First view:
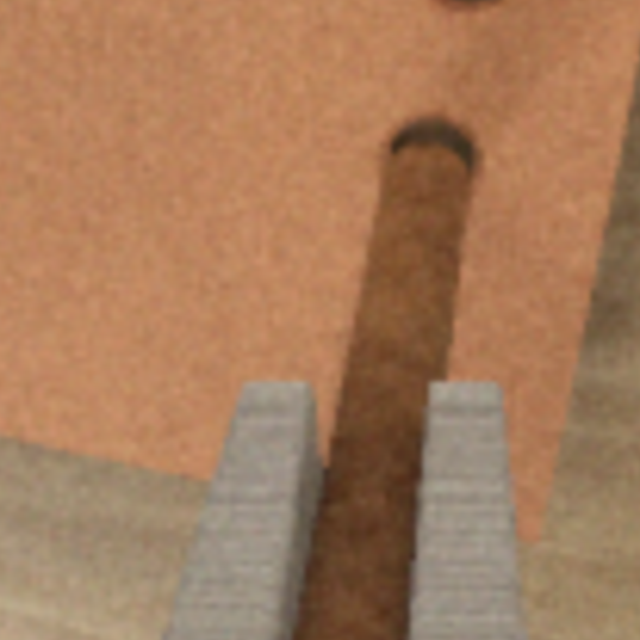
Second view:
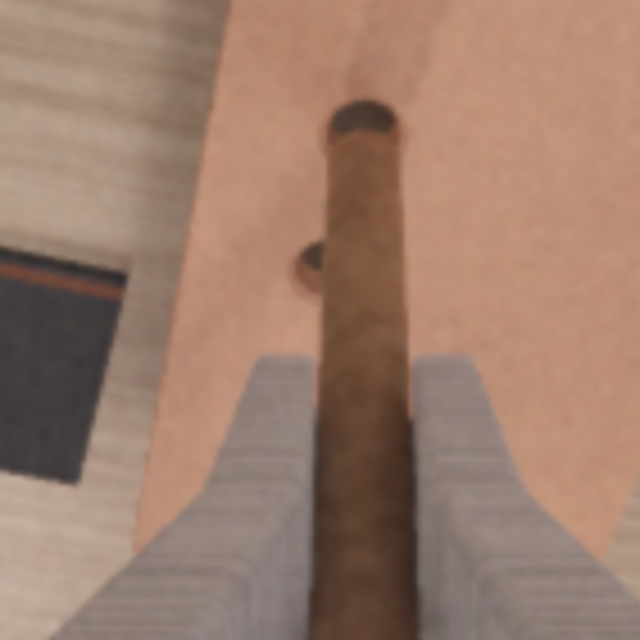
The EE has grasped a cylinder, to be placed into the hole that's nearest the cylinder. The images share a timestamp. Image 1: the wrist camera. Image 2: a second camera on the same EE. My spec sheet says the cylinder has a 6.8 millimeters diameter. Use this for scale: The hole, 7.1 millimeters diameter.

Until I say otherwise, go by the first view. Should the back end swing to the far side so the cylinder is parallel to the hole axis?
no
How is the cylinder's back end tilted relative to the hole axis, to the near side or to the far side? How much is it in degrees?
8 deg to the far side
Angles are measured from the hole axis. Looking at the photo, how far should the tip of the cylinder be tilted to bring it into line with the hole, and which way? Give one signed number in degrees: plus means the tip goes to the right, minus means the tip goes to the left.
3°
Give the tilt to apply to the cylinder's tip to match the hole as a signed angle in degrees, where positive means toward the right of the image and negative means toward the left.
+3°
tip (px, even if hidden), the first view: (426, 179)
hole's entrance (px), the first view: (430, 165)
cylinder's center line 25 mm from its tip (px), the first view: (402, 333)
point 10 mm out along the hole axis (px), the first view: (419, 202)
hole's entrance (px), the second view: (364, 137)
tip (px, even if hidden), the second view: (364, 161)
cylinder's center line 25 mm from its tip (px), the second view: (364, 294)
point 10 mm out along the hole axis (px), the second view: (365, 197)
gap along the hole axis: 4.1 mm
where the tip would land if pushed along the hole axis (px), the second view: (363, 137)
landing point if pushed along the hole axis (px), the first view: (431, 164)
